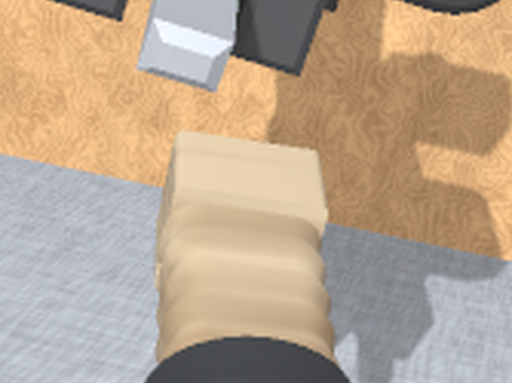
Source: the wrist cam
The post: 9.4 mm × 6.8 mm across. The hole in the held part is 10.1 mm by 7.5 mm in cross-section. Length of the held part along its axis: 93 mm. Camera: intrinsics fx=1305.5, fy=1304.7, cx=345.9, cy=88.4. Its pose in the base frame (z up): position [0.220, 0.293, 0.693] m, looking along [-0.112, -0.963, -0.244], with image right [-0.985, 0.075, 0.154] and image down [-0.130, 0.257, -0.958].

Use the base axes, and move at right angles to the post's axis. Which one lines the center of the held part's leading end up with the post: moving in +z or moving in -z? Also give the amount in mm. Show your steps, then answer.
Move right ≈ -7.5 mm, along [-1.00, 0.01, 0.03]
Move away from the camera ≈ -13.8 mm, along [-0.03, -0.23, -0.97]
z: -7.5 × 0.03 + -13.8 × -0.97 = 13.2 mm
Answer: +z, 13.2 mm

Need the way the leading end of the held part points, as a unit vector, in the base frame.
[0.07, -0.97, 0.25]

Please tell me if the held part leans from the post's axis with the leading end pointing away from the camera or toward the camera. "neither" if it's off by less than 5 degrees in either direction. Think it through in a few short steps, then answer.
If it were straight, the held part would be seen about 32° from end-on
It's seen about 34° from end-on
Its tail end leans 34 - 32 = 2° away from the camera, so its leading end points toward the camera
Answer: neither

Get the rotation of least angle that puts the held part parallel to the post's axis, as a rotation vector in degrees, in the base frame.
[1, -1, -4]

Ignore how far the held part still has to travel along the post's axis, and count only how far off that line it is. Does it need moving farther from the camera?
No.

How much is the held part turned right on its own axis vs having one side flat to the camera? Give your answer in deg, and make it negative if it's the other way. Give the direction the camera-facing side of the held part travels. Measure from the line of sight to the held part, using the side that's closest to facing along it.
14

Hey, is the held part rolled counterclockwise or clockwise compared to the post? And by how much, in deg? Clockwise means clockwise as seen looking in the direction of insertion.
counterclockwise, 6 degrees

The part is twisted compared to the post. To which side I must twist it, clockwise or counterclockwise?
Clockwise

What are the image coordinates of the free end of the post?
[183, 62]

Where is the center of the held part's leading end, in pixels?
[237, 189]

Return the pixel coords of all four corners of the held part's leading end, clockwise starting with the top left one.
[176, 127], [320, 149], [293, 247], [154, 228]

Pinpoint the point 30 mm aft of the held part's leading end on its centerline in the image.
[247, 368]

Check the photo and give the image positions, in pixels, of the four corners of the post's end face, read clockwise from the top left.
[162, 41], [214, 57], [205, 83], [153, 67]

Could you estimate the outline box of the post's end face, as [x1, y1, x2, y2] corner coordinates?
[153, 41, 214, 83]

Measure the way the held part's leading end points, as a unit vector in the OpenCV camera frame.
[-0.10, -0.50, 0.86]

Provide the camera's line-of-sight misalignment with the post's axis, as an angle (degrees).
27 degrees

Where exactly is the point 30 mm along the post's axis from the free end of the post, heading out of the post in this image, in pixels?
[160, 211]

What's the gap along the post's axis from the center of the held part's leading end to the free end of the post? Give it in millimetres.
3.1 mm

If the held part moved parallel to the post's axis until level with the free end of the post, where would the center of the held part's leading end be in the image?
[238, 175]
